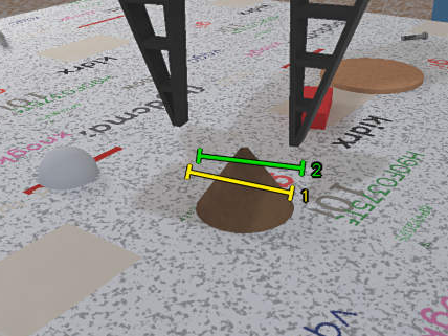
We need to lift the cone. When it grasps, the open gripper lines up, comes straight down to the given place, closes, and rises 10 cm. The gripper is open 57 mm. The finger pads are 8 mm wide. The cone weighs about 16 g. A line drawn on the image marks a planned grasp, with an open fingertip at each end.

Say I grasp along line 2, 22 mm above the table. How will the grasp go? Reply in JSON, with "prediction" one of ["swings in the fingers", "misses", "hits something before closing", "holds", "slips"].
{"prediction": "slips"}
